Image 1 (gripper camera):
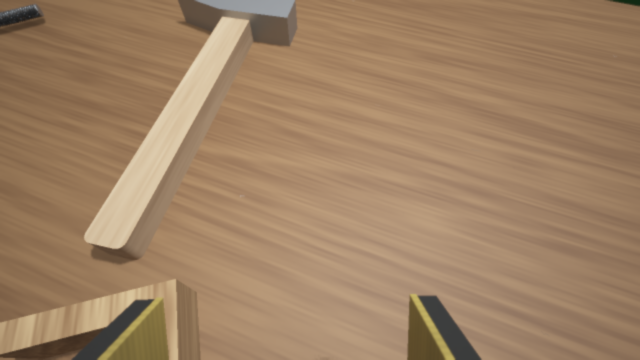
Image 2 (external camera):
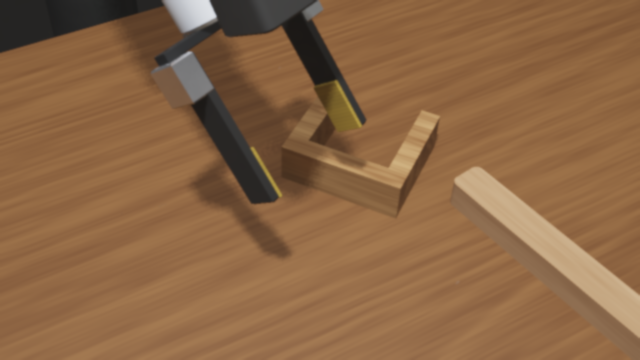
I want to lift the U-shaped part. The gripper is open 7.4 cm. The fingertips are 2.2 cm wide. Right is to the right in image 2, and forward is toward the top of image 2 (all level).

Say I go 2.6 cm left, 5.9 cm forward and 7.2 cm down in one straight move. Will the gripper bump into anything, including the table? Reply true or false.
true
